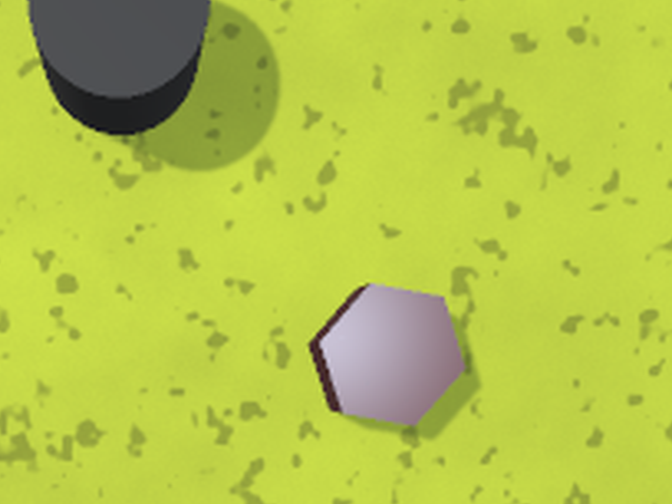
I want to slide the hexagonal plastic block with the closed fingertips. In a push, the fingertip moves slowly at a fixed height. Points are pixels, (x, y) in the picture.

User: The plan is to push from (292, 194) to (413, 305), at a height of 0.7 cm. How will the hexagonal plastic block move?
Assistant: It slides, and turns clockwise by about 40° (seen from above).
